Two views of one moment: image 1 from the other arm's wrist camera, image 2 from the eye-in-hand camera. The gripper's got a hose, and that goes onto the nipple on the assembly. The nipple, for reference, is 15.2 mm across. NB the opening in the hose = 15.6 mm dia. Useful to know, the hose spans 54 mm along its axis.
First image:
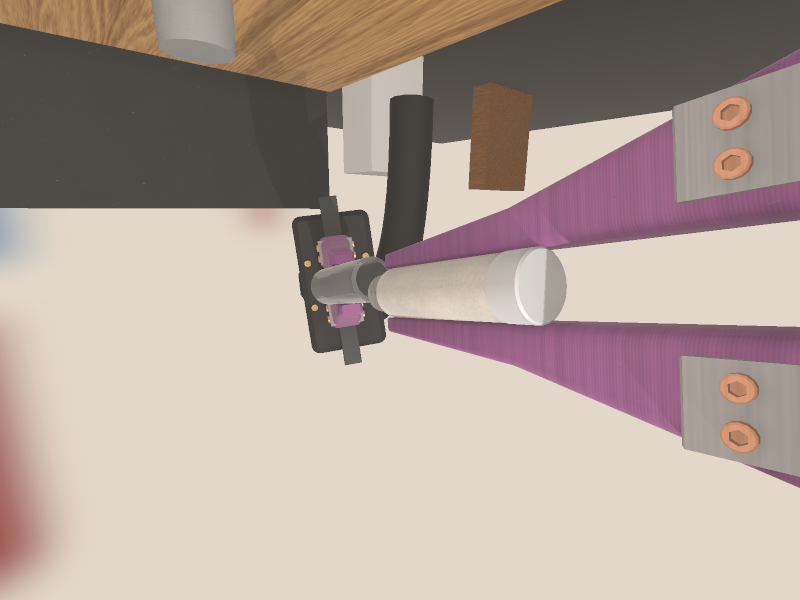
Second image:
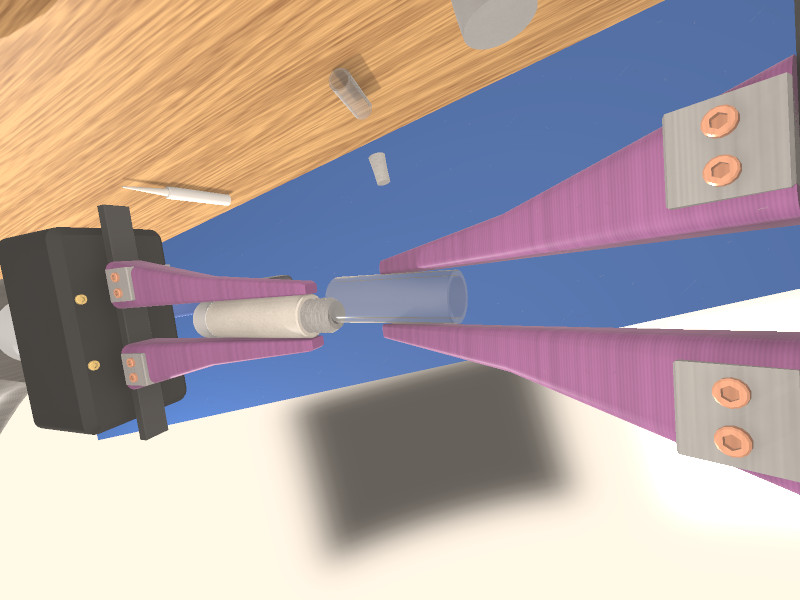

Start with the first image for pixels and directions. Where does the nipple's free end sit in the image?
[380, 293]
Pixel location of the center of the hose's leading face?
[373, 279]
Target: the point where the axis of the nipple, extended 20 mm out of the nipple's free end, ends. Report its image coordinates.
[359, 294]
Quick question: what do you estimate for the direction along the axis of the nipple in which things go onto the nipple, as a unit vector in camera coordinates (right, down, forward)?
[0.54, -0.01, -0.84]
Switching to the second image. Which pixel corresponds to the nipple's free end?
[336, 314]
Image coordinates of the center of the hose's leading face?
[340, 299]
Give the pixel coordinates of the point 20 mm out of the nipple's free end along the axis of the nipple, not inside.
[377, 313]
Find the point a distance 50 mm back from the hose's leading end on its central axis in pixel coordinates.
[448, 297]
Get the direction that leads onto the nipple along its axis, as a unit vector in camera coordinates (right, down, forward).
[-0.88, 0.04, 0.48]
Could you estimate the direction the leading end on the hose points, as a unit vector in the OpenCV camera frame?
[-0.86, 0.02, 0.50]
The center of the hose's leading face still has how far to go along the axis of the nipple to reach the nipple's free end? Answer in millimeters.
1 mm
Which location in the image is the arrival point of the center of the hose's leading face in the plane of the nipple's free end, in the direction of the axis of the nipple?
[339, 299]
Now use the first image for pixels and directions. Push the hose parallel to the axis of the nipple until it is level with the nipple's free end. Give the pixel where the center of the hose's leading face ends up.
[373, 279]
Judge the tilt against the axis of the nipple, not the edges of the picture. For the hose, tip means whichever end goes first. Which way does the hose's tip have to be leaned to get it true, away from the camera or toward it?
Away
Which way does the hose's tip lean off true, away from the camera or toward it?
Toward
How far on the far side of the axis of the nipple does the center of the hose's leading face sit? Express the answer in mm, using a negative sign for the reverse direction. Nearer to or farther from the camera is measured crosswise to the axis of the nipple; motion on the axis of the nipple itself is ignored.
-3
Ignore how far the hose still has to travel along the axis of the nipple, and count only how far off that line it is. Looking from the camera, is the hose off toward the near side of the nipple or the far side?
Near side
